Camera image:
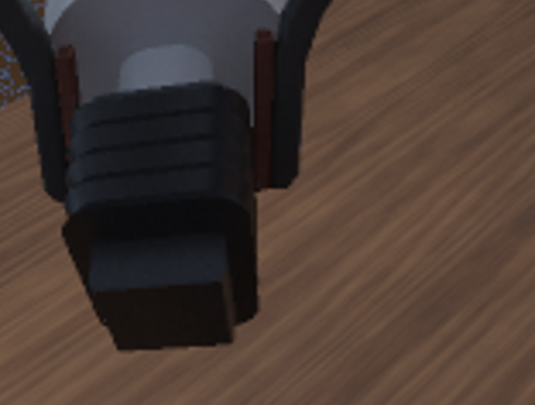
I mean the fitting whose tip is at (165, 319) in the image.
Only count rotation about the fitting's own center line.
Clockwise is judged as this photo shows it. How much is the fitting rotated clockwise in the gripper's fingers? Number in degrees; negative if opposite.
-5

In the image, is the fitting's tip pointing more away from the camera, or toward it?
Toward

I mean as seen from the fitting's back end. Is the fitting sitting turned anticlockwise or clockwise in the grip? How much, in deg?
5° clockwise
